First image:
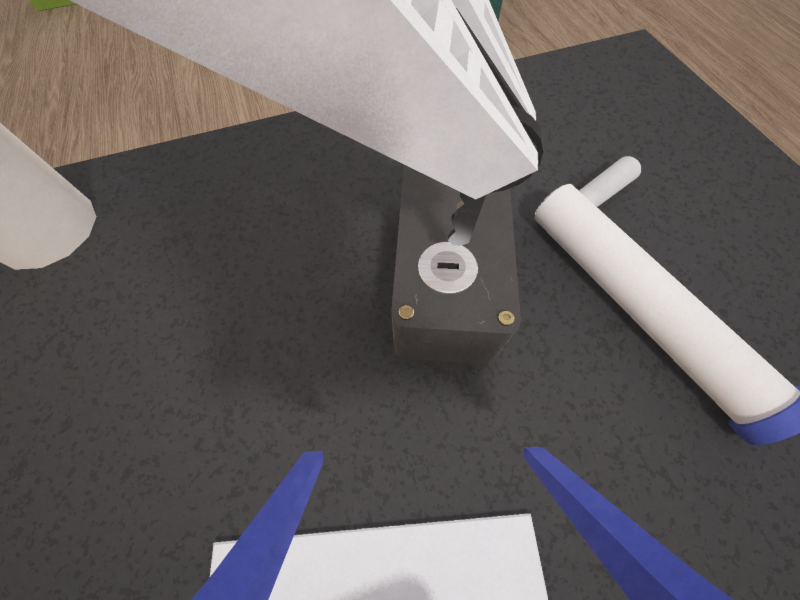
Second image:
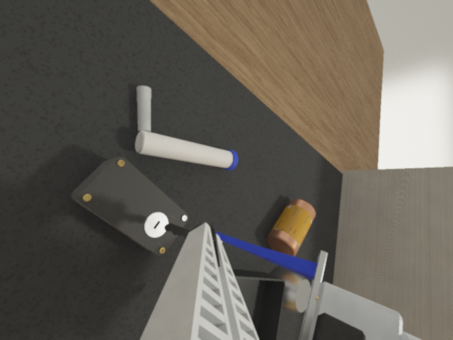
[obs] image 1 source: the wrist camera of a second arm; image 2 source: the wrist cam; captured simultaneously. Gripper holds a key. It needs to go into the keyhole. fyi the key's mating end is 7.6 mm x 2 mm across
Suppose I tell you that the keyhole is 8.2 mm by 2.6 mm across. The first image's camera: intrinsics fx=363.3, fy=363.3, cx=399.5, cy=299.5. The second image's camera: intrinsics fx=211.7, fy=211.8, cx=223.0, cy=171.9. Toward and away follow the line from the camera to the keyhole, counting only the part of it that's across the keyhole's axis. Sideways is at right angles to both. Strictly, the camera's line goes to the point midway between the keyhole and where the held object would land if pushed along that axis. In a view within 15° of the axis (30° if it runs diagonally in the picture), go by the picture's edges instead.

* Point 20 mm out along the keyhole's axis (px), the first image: (454, 234)
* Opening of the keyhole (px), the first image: (448, 265)
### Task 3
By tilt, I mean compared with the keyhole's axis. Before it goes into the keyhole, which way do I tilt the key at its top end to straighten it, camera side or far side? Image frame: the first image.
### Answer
Far side
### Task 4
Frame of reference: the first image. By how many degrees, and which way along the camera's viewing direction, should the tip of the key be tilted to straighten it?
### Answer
7° toward the camera
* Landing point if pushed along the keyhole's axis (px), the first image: (451, 266)
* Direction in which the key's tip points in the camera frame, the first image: [0.01, 0.31, 0.95]
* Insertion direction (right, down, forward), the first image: [0.01, 0.44, 0.90]
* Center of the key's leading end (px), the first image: (456, 243)
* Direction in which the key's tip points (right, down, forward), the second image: [-0.74, -0.05, 0.67]
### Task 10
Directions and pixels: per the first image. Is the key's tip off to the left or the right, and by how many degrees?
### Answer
The left, 2°
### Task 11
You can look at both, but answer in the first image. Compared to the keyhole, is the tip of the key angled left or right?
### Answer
Left.
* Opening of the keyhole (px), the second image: (156, 224)
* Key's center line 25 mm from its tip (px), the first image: (468, 201)
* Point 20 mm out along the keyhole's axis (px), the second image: (167, 228)
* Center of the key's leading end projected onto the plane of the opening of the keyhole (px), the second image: (157, 223)
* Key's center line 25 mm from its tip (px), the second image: (183, 233)
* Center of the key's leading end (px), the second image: (165, 226)
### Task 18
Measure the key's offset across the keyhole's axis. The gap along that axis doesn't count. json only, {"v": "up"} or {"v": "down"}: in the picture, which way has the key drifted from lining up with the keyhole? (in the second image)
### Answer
{"v": "up"}
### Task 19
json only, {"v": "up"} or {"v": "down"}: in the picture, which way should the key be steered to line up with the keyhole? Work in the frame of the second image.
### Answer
{"v": "down"}
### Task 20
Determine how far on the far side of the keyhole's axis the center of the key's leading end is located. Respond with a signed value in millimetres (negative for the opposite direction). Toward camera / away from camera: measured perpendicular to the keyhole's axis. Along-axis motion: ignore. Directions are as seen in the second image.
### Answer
0.5
